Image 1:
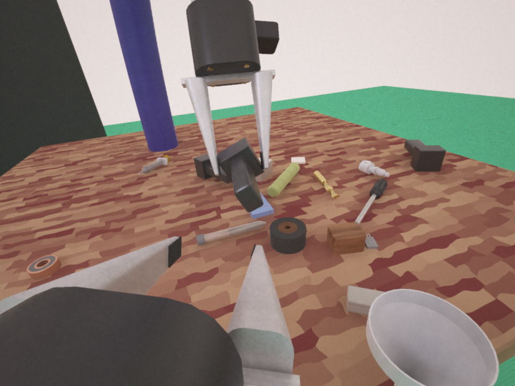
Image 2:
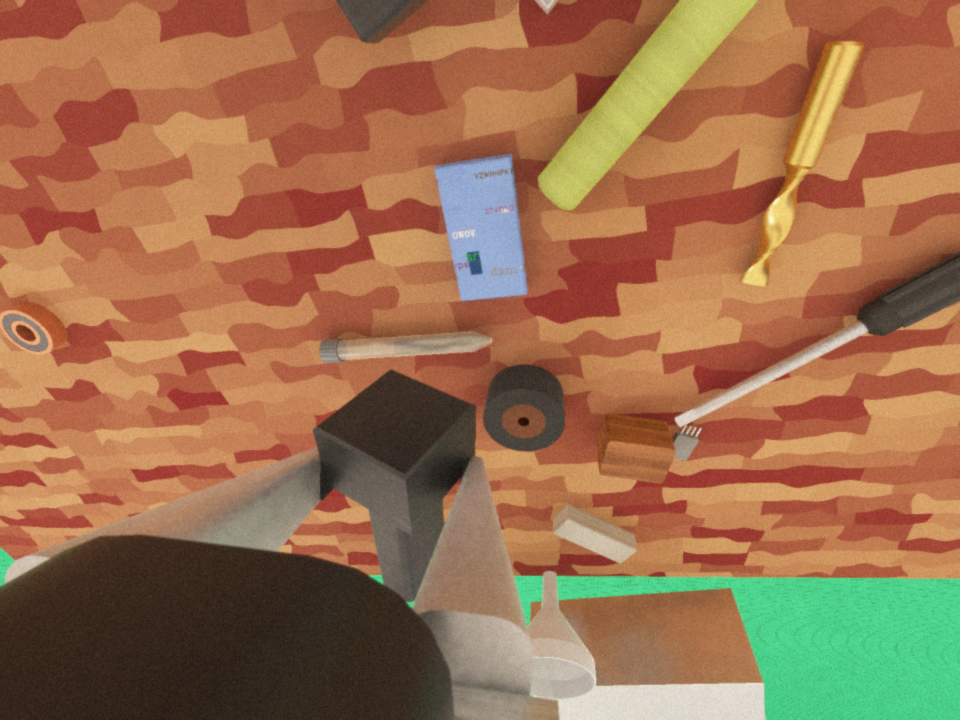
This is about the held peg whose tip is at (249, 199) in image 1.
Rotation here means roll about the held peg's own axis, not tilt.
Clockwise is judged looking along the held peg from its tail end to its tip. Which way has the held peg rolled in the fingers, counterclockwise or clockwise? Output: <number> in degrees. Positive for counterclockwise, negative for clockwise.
-25.0
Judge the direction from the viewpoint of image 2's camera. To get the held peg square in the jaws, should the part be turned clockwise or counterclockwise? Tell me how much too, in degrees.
25.0 deg counterclockwise
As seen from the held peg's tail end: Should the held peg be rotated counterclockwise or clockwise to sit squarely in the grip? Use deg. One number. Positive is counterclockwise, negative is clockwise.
25.0
